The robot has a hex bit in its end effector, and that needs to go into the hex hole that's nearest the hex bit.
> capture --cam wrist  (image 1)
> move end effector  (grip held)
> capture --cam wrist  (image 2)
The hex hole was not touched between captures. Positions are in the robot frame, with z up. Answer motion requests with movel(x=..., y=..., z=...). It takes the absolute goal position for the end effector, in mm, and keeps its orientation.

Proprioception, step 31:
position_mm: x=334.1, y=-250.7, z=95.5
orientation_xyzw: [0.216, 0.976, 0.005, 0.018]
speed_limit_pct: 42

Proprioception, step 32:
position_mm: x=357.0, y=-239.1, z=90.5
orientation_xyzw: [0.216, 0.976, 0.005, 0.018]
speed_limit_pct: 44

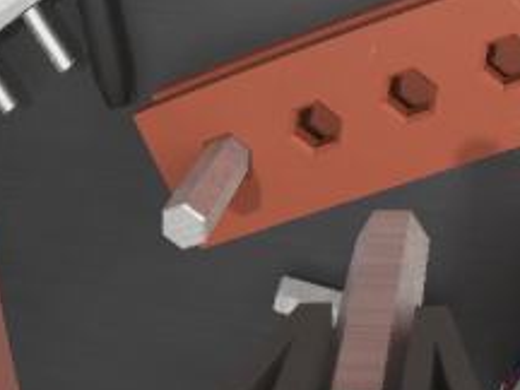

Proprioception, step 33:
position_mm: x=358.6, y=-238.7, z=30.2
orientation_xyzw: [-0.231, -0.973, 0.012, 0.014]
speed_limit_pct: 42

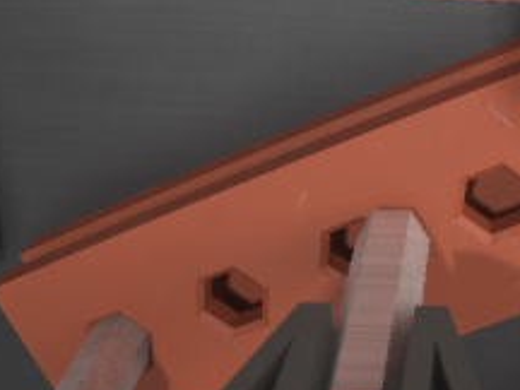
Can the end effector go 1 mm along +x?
movel(x=359.6, y=-238.7, z=30.2)
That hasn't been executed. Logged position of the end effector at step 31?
x=334.1, y=-250.7, z=95.5
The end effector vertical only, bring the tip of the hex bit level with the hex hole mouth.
movel(x=358.6, y=-238.7, z=28.2)
